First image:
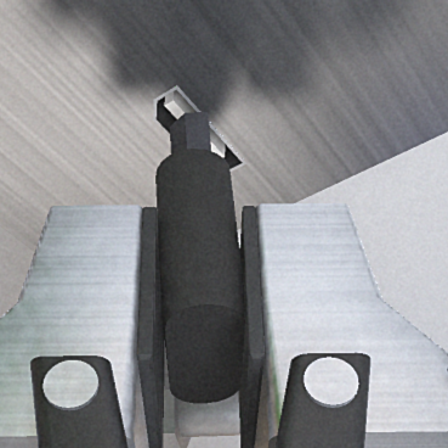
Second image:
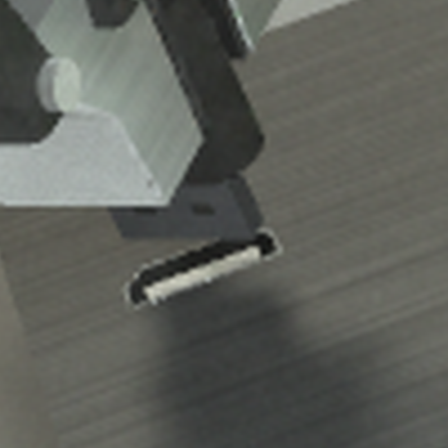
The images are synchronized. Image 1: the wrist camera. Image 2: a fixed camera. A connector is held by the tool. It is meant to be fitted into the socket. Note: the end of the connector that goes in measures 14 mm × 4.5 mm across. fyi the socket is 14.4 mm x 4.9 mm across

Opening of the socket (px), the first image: [195, 136]
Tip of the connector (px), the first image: [189, 155]
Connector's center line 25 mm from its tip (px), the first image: [202, 322]
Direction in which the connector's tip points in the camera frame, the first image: [-0.07, -0.83, 0.55]
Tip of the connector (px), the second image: [197, 224]
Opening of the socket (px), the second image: [200, 264]
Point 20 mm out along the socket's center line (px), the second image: [139, 100]
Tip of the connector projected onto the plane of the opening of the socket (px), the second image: [210, 260]
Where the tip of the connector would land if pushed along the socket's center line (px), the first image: [190, 130]
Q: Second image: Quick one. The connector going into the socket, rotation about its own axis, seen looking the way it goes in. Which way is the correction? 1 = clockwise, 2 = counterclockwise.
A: 2
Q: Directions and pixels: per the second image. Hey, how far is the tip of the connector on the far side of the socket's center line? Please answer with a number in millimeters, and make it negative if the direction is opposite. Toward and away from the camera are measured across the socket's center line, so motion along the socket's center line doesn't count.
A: 0.1
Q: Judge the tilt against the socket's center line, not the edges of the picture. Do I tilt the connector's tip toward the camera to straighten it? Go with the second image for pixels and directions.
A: Yes.
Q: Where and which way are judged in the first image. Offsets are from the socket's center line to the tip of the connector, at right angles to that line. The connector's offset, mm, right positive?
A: -0.7 mm
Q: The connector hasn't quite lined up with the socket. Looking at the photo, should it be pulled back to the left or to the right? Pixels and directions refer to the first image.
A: It should be pulled back to the right.
